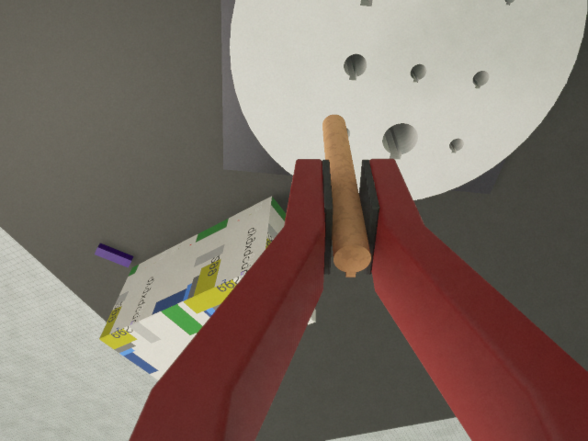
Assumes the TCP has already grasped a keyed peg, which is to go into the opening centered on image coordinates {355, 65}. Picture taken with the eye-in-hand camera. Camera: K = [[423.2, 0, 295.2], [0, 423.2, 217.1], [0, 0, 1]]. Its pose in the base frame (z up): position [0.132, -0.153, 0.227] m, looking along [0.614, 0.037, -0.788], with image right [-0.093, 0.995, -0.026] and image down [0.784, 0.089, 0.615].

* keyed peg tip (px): (333, 125)
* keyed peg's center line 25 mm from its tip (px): (338, 156)
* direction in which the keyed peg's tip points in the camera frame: [0.01, -0.60, 0.80]
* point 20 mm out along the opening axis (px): (359, 82)
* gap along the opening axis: 35.2 mm
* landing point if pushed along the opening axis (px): (330, 91)
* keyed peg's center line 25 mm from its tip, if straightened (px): (337, 157)

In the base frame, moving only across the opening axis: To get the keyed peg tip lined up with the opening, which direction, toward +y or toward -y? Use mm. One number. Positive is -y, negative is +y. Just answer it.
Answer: -9.2

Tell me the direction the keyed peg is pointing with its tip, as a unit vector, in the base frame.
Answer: [0.02, -0.01, -1.00]

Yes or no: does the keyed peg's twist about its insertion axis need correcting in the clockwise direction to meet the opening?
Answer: Yes

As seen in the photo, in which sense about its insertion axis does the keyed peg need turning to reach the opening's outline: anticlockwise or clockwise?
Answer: clockwise

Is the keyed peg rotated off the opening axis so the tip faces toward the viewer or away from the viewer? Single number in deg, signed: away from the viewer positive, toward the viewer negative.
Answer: +1.0

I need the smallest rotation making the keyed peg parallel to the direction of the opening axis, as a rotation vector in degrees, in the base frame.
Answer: [1, 1, 0]

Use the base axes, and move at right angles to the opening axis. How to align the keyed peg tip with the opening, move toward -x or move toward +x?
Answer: -x

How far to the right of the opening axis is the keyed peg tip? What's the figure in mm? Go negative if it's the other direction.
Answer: -12.7

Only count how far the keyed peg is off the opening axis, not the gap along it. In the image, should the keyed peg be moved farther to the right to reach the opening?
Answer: Yes

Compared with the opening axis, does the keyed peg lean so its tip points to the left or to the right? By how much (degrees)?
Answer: 0.9 degrees left

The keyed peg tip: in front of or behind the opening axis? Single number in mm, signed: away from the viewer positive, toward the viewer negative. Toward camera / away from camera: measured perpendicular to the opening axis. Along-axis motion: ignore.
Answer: +8.8

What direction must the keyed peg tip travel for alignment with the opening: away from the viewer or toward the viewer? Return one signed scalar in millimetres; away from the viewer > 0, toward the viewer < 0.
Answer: -8.8
